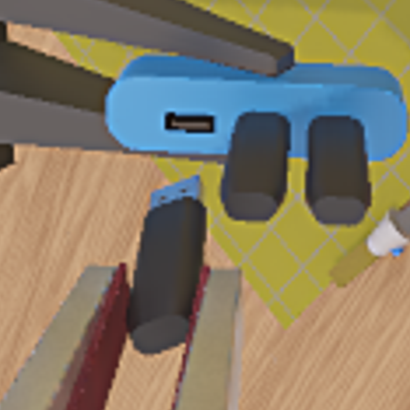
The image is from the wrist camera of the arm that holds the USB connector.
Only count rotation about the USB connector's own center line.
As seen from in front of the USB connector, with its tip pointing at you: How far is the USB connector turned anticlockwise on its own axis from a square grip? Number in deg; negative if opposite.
-20.9
